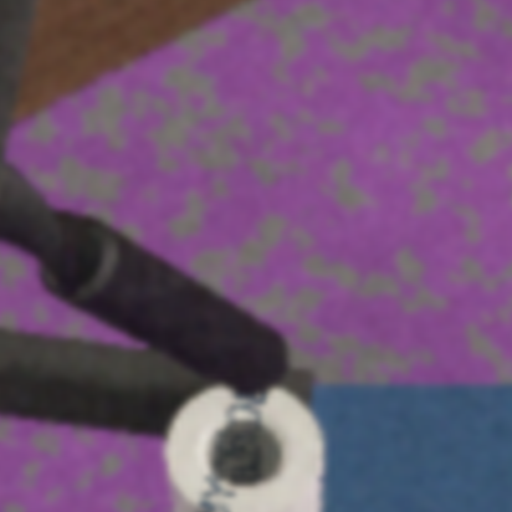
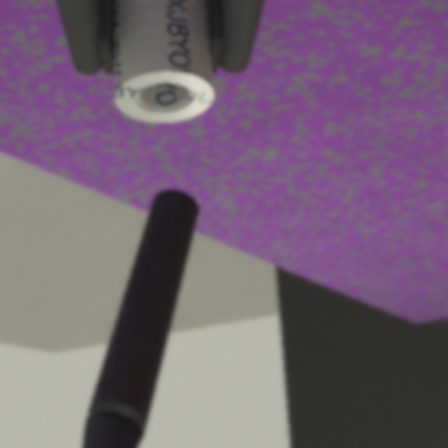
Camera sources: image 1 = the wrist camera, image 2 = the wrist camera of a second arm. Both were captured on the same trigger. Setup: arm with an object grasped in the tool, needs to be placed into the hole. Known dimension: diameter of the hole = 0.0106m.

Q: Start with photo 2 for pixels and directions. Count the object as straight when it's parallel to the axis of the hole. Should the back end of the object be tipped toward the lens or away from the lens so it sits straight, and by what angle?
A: Away from the lens, 22°

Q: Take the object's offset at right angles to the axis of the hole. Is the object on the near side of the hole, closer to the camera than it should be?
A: No

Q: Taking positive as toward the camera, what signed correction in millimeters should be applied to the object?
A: +1.9 mm

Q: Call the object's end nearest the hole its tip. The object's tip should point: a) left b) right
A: a

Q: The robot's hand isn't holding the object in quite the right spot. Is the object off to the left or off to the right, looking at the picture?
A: It's off to the right.

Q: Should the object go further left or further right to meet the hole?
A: left

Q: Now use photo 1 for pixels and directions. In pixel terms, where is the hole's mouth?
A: (243, 449)

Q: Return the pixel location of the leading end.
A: (256, 362)

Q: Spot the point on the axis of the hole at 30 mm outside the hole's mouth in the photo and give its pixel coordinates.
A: (239, 349)

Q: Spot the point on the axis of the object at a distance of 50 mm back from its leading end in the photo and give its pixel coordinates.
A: (75, 257)

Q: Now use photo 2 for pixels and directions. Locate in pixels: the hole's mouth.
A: (164, 98)

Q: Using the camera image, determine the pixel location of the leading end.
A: (176, 203)

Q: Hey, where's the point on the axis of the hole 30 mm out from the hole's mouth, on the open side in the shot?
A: (170, 228)

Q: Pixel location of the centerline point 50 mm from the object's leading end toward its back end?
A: (116, 420)

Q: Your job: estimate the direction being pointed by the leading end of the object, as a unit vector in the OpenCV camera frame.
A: [0.22, -0.68, 0.70]

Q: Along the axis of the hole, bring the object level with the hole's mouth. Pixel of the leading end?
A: (171, 102)

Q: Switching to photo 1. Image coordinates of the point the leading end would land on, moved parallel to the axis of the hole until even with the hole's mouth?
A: (258, 440)
